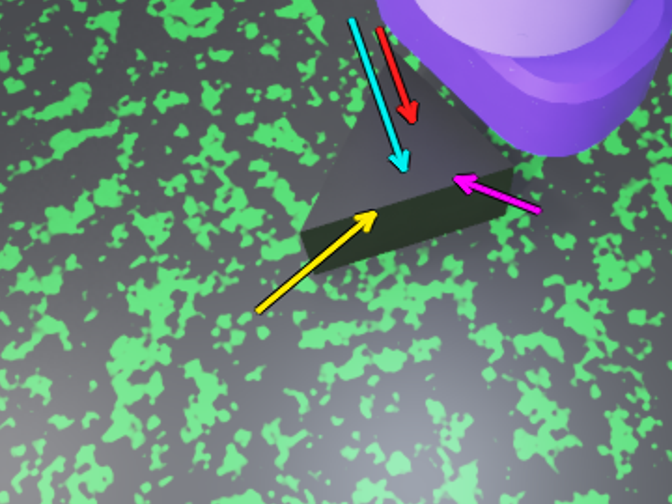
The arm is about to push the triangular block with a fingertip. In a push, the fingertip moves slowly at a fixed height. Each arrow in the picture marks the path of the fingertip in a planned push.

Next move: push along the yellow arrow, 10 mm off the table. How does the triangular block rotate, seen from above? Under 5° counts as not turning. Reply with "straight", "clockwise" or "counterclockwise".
straight
